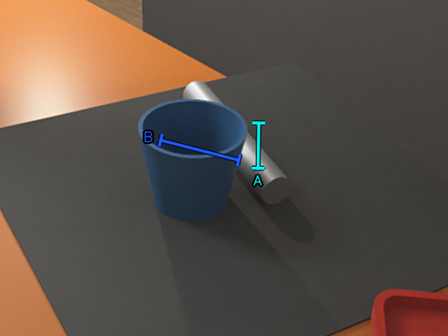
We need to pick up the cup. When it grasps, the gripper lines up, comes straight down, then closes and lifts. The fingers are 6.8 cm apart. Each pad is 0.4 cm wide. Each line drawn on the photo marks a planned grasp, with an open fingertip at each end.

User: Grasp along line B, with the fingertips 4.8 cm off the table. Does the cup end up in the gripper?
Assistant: No.
